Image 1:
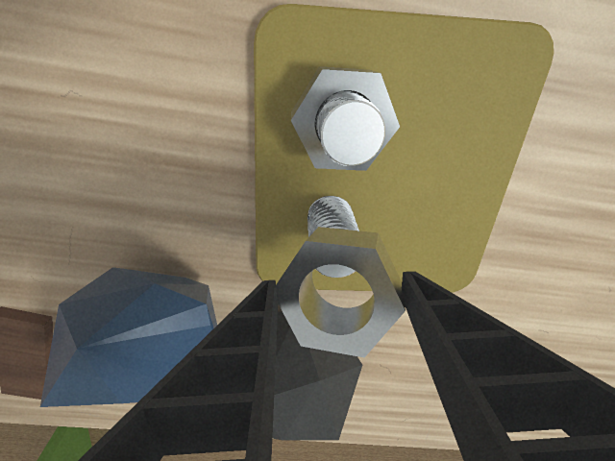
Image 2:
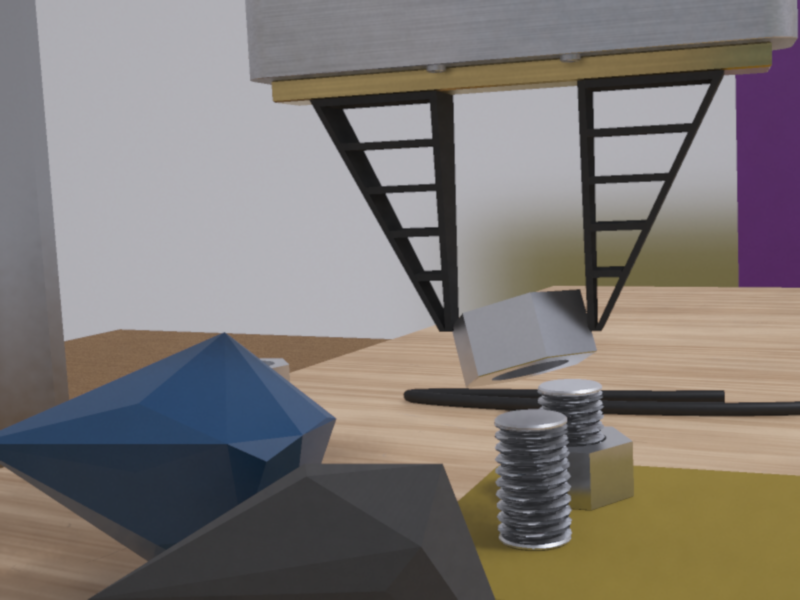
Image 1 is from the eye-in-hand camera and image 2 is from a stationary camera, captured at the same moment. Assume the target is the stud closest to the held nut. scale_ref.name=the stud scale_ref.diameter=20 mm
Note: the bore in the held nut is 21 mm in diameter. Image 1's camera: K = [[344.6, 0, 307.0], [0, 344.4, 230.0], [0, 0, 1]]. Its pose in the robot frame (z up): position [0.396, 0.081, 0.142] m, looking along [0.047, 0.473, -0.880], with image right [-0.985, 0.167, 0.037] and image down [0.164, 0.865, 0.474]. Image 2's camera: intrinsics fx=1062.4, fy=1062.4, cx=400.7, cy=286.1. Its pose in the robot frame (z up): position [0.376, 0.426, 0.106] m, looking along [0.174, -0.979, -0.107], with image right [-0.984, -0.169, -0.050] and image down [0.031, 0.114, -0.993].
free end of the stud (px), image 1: (338, 256)
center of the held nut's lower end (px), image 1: (344, 277)
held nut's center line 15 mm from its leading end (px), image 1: (336, 297)
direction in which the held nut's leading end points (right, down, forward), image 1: [0.24, -0.24, 0.94]
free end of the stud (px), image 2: (530, 417)
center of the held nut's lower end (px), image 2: (530, 370)
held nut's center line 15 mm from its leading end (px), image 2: (516, 315)
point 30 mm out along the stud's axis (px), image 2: (526, 305)
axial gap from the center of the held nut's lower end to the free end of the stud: 12.7 mm
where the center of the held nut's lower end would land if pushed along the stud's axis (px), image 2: (532, 417)
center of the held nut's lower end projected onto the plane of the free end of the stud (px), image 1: (339, 256)
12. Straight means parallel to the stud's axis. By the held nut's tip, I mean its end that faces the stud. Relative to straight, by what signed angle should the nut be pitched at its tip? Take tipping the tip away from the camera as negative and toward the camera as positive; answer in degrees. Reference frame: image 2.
-17.3°
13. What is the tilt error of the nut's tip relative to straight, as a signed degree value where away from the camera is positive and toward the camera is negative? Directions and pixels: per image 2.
-17.3°
